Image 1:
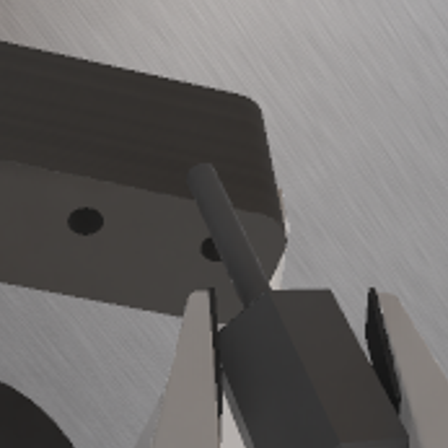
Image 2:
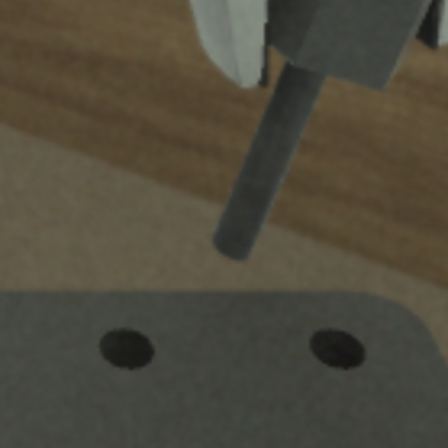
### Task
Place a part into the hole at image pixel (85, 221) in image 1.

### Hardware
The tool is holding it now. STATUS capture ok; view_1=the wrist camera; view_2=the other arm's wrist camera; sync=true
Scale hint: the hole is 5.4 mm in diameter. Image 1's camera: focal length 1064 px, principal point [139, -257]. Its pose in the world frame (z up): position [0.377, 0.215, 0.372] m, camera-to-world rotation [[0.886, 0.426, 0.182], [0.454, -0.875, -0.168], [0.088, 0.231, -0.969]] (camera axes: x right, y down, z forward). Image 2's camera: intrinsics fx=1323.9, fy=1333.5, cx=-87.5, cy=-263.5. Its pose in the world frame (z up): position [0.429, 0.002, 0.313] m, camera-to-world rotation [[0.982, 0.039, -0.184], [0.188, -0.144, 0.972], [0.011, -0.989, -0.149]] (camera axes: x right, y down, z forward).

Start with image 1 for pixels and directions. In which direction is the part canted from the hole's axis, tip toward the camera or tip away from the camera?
Toward
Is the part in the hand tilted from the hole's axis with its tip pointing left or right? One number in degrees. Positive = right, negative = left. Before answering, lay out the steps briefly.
Tip at [200, 174]
30 mm back along its center line: [287, 364]
If it were straight, that would be at [221, 364]
The difference has a component of 67.9 px right
At about 8.37 px/mm, that's 67.9 / 8.37 = 8.1 mm
Its rear end leans asin(8.1 / 30) = 16° that way, so its tip points left
=> -16
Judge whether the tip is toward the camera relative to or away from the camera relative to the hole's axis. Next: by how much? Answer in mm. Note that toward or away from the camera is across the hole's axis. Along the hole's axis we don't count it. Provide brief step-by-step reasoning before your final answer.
Image 1: tip at [200, 174], hole at [85, 221]
Image 2: tip at [231, 247], hole at [126, 348]
Let g be the gap along the axis, d the offset away from image 1's camera, and s the offset to the right in image 1
s ≈ 17.0 mm
In image 1 it looks -6.2 mm out along the axis: 0.72 g + 0.69 d - 0.05 s = -6.2
In image 2 it looks 11.3 mm out along the axis: 0.75 g - 0.58 d + 0.33 s = 11.3
Solving: g = 0.9 mm, d = -8.7 mm
=> Toward, 8.7 mm
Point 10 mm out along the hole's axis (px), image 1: [84, 278]
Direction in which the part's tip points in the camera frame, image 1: [-0.30, -0.41, 0.86]
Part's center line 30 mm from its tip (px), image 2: [333, 4]
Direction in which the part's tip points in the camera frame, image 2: [-0.28, 0.92, 0.27]
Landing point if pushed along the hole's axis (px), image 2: [230, 253]
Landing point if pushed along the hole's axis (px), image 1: [199, 170]
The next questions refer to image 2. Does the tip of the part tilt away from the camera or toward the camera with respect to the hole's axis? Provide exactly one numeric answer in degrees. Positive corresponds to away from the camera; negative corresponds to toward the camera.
-5
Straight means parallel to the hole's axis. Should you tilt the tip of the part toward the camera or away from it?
away
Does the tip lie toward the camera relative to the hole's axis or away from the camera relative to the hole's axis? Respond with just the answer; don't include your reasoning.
Away
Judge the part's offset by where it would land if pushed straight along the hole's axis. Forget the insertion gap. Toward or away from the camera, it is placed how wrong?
Too far away from the camera
